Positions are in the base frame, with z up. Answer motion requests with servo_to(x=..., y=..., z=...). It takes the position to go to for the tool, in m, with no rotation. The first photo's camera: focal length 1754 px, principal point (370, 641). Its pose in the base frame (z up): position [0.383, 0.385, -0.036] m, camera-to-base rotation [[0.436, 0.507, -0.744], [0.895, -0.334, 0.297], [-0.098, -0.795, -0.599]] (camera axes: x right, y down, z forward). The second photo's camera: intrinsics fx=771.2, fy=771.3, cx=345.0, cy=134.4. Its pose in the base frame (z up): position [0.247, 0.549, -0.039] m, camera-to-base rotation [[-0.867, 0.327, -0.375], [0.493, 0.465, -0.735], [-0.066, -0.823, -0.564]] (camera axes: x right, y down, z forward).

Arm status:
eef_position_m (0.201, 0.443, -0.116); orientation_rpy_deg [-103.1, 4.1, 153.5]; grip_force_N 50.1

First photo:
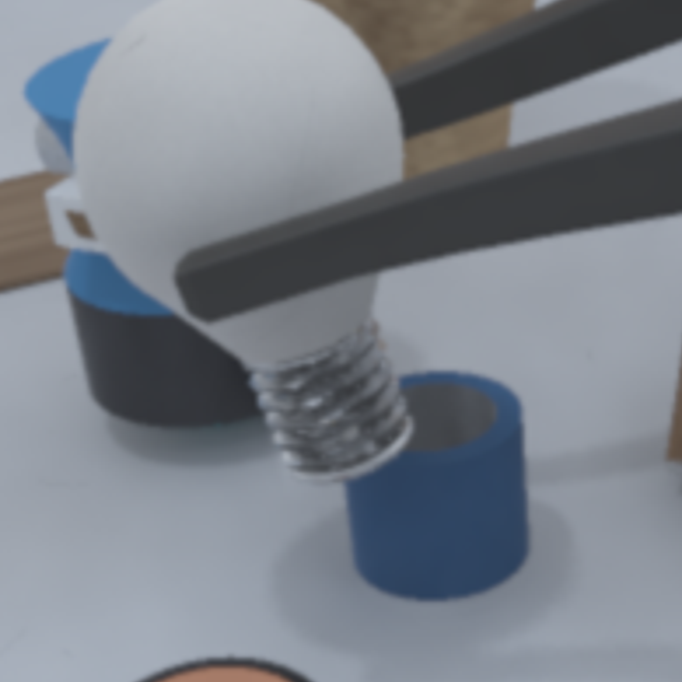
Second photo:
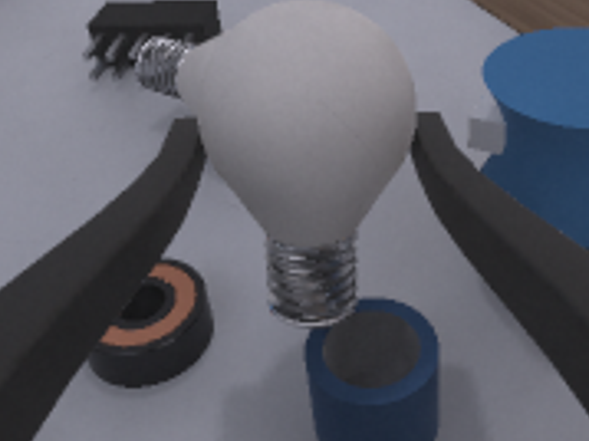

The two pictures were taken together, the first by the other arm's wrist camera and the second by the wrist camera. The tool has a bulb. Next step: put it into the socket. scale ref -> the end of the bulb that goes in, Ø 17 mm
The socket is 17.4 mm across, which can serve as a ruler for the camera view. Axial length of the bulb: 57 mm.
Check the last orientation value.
[-103.1, 4.1, 153.5]
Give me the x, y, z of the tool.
(0.201, 0.443, -0.116)
